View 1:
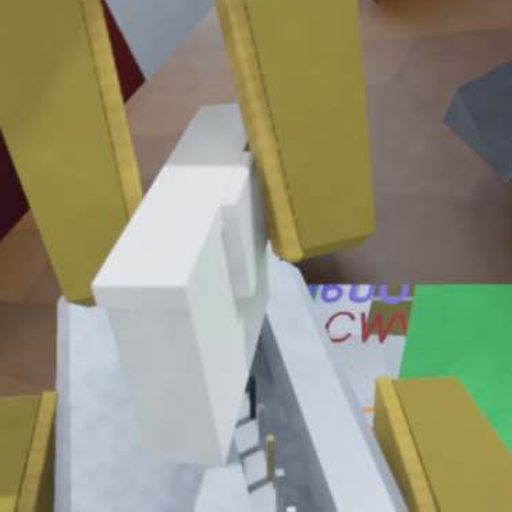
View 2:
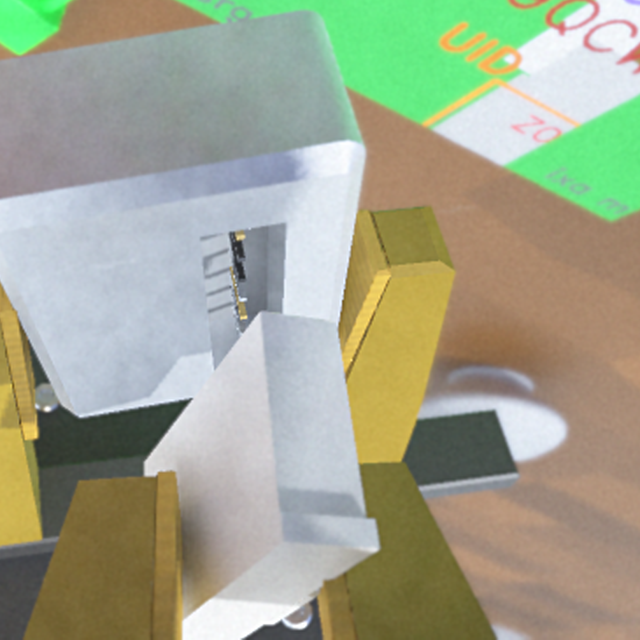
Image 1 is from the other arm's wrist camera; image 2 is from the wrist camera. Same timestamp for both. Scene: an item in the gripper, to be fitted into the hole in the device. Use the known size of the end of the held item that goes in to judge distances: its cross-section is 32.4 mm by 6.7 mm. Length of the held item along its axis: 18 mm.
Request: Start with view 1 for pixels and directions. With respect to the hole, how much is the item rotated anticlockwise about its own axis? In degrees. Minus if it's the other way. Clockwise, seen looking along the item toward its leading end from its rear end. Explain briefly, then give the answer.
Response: Across its leading end, its midline runs from [194, 336] to [259, 338]
Matched to the hole, that would run from [193, 345] to [259, 330]
So it's rolled about 22° clockwise
So: -22

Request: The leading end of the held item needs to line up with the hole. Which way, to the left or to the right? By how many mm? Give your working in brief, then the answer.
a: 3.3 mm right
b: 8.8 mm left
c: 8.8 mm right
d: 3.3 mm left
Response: Leading end at [226, 337], hole at [260, 396]
Gap along the axis ≈ 8.3 mm
Pushed straight in, it lands at [229, 398]
Its miss has a component of 31.4 px to the left
Scale that way ≈ 9.55 px/mm
Offset = 31.4 / 9.55 = 3.3 mm
So: a

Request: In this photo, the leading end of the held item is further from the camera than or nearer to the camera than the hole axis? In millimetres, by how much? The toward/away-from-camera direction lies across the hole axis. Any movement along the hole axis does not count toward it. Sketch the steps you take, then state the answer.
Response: View 1: leading end at [226, 337], hole at [260, 396]
View 2: leading end at [228, 397], hole at [245, 313]
Let g be the gap along the axis, d the offset away from view 1's camera, and s the offset to the right in view 1
s ≈ -3.3 mm
In view 1 it looks 5.6 mm out along the axis: 0.7 g + 0.71 d + 0.02 s = 5.6
In view 2 it looks 7.3 mm out along the axis: 0.91 g - 0.4 d + 0.11 s = 7.3
Solving: g = 8.3 mm, d = -0.2 mm
So: 0.2 mm nearer

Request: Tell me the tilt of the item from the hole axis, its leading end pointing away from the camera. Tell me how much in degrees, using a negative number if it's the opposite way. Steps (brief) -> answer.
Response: Leading end at [226, 337]
10 mm back along its center line: [209, 253]
If it were straight, that would be at [223, 255]
The difference has a component of 3.4 px further from the camera
At about 6.19 px/mm, that's 3.4 / 6.19 = 0.5 mm
Its rear end leans asin(0.5 / 10) = 3° that way, so its leading end points nearer to the camera
So: -3

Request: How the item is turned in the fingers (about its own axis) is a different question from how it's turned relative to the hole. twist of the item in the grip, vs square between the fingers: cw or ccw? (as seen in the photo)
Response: cw

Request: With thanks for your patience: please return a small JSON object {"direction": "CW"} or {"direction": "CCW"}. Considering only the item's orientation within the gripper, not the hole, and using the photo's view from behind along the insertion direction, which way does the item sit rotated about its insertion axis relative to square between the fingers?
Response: {"direction": "CW"}

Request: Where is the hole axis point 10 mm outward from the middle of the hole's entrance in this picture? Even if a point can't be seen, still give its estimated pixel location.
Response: [259, 322]

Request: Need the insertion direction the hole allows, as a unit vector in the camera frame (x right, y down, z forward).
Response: [0.06, 0.89, 0.45]

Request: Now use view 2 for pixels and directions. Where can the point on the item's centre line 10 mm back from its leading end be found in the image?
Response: [236, 505]

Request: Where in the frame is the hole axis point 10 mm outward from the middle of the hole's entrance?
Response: [266, 410]

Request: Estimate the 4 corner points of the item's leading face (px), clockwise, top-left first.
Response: [259, 308], [335, 319], [205, 464], [144, 459]

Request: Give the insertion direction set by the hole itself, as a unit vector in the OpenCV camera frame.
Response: [-0.15, -0.82, 0.56]

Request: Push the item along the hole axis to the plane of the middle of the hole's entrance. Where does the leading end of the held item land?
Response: [213, 317]

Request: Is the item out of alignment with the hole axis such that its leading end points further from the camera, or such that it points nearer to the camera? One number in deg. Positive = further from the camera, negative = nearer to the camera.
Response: 5

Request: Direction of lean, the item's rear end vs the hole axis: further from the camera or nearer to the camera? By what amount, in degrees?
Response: 5° nearer
